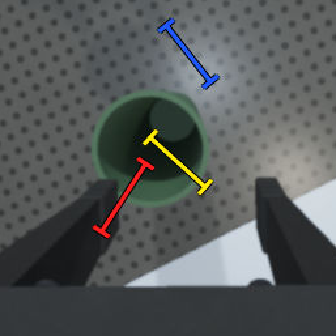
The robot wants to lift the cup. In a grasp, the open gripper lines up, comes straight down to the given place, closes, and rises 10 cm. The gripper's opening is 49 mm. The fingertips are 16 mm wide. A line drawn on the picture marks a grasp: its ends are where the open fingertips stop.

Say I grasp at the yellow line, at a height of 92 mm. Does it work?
Yes.
